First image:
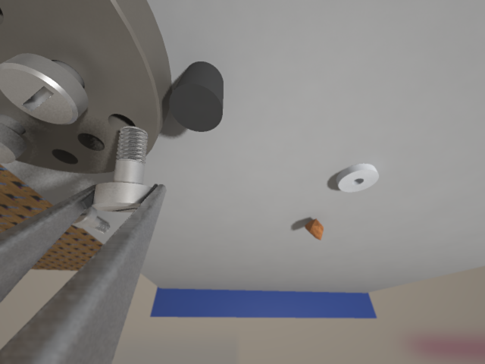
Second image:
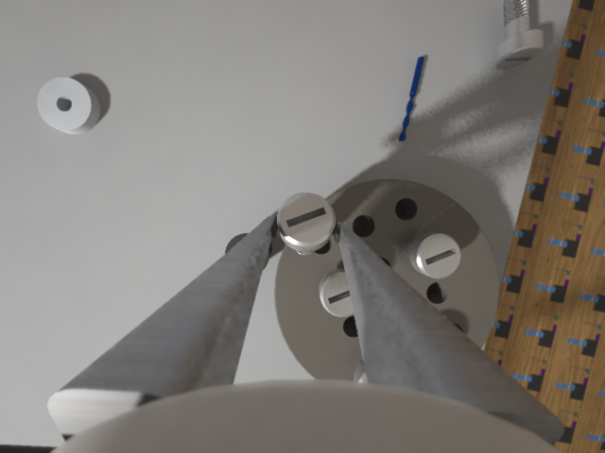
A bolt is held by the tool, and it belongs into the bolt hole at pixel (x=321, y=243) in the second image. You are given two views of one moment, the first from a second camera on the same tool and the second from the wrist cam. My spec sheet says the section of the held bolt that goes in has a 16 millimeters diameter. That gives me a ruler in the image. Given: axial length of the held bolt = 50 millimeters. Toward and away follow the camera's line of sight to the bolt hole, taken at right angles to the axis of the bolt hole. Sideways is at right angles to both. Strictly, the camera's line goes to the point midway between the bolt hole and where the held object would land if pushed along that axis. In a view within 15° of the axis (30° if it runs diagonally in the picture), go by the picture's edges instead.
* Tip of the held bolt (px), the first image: (134, 132)
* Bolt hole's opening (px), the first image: (122, 124)
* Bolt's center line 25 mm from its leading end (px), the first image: (130, 168)
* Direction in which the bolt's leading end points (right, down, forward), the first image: [-0.04, -0.97, 0.26]
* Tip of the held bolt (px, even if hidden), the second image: (305, 244)
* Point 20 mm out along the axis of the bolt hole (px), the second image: (323, 246)
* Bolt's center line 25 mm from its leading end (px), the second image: (305, 233)
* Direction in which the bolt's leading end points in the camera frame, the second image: [-0.01, 0.35, 0.94]
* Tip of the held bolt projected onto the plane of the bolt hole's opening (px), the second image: (304, 243)
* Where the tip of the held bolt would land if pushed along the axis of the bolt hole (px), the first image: (139, 123)

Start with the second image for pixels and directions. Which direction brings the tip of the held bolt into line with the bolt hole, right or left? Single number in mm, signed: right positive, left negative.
12.2

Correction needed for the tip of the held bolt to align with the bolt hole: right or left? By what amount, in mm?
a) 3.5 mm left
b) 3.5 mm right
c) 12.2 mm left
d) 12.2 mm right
d

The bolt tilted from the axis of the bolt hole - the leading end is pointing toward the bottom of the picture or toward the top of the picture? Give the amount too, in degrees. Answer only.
23 degrees down

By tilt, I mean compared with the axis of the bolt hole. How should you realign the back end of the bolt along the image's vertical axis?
Tilt it down

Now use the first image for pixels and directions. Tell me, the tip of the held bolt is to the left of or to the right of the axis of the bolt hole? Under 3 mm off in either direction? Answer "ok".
Right

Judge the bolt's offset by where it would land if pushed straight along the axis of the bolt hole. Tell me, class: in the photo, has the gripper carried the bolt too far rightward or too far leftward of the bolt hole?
It has carried it too far rightward.
